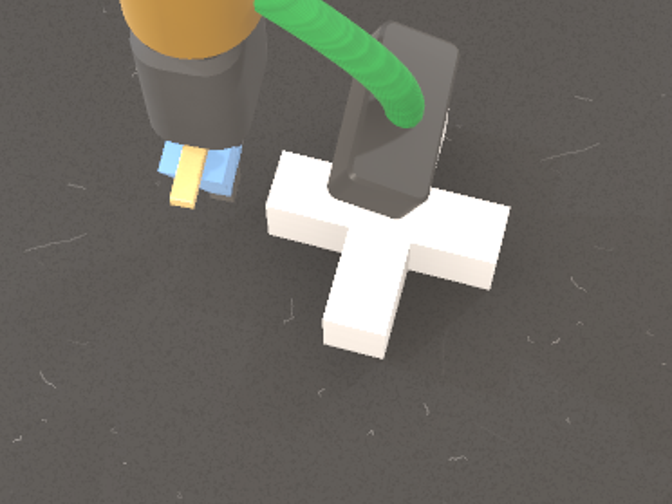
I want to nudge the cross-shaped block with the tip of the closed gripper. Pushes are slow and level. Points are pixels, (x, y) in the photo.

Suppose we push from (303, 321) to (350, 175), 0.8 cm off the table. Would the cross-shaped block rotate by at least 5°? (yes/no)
yes
